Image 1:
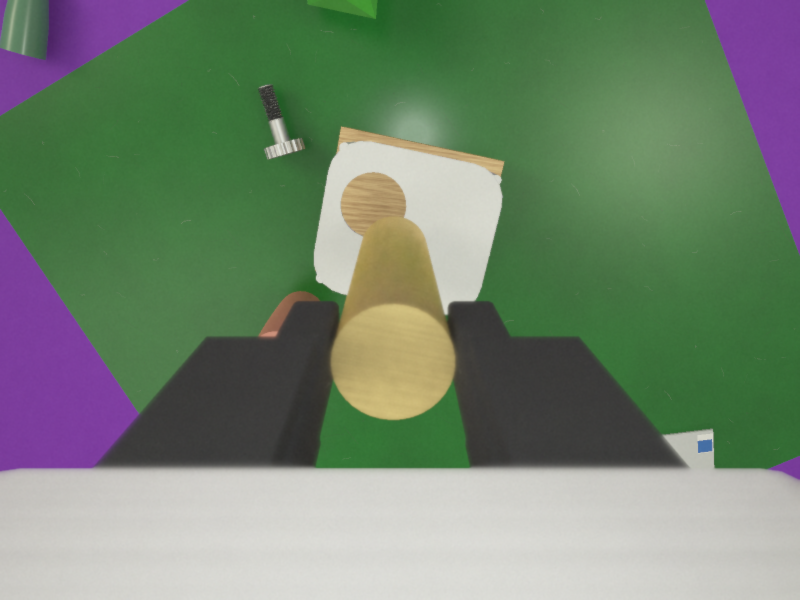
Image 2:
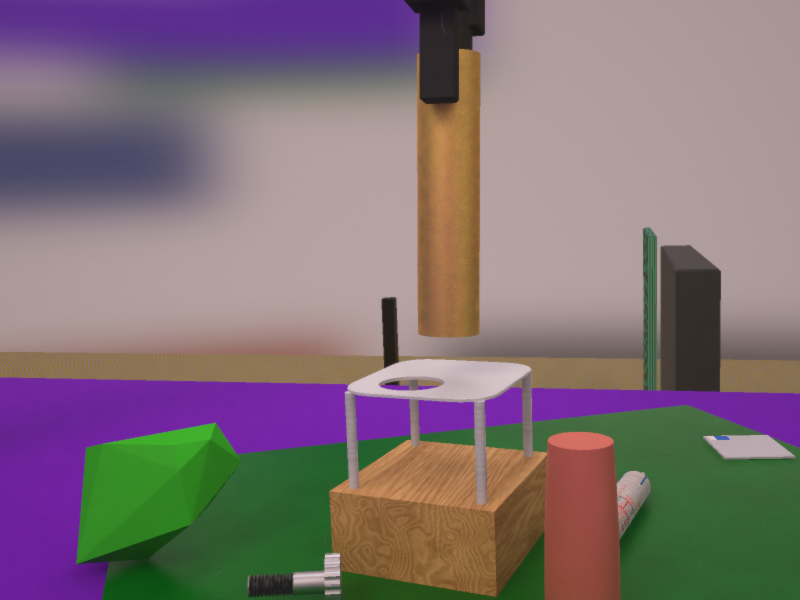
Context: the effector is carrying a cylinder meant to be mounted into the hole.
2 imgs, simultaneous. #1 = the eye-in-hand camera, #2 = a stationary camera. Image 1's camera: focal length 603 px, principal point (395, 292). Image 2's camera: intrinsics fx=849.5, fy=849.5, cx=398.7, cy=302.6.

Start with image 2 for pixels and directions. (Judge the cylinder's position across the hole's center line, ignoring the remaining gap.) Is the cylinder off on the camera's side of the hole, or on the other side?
the other side

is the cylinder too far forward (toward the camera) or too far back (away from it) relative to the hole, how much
too far back, 7.2 mm

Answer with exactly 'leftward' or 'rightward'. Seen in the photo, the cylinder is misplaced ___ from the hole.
rightward

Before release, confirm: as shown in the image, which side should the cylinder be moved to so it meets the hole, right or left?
Left

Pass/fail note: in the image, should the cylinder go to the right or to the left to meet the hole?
To the left

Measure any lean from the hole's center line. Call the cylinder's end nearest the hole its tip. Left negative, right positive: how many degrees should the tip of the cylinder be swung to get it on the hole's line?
2°

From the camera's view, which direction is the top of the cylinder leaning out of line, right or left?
Right
